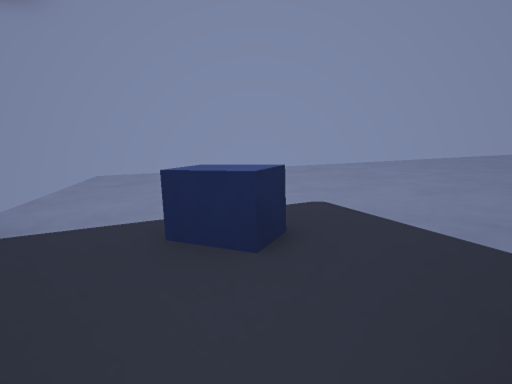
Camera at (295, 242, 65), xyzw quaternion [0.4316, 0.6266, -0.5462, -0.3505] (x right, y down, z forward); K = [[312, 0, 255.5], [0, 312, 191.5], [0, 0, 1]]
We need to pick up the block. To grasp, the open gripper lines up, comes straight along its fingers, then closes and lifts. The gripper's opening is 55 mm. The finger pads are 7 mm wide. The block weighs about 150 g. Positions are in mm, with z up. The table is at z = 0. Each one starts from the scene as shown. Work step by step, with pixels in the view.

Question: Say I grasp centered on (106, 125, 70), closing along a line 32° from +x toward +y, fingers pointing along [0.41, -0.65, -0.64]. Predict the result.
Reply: Open fingertips: (203, 137) and (204, 135)
Their height above the table: 70 mm
Way in: clear.
Between the pads: nothing. They close 24 mm to the side of it.
Answer: The fingers miss it, and close on air.

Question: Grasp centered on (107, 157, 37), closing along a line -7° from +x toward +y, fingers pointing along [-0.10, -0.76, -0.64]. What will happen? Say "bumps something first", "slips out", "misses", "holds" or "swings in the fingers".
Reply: Open fingertips: (224, 191) and (267, 180)
Their height above the table: 37 mm
Way in: clear.
The fingers overlap it by 22 mm from their tips.
Width at the pads: 48 mm
Once gripped, the pads press on it head-on.
Weight: about 150 g
Center of mass: (225, 202)
The pads can hold that.
Answer: holds
